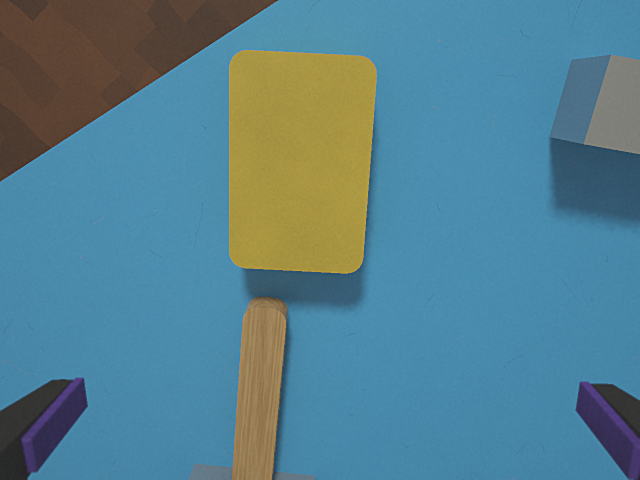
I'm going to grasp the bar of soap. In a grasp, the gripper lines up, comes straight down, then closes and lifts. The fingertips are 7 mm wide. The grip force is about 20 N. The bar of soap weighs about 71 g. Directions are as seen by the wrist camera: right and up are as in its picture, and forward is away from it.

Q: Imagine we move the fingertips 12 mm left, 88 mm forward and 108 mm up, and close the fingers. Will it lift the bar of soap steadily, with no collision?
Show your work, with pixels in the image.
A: Open fingertips: (161, 27) and (426, 25)
Their height above the table: 5 mm
Way in: clear.
Between the pads: nothing. They close 6 mm to the side of it.
Answer: No.

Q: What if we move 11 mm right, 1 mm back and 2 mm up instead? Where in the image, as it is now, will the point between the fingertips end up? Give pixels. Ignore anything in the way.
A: (386, 383)

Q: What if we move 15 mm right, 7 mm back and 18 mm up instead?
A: (409, 304)

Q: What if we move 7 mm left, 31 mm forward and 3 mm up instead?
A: (301, 345)

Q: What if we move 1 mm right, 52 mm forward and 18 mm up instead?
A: (329, 282)

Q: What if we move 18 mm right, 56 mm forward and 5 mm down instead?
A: (386, 357)

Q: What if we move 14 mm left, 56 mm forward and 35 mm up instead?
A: (280, 224)
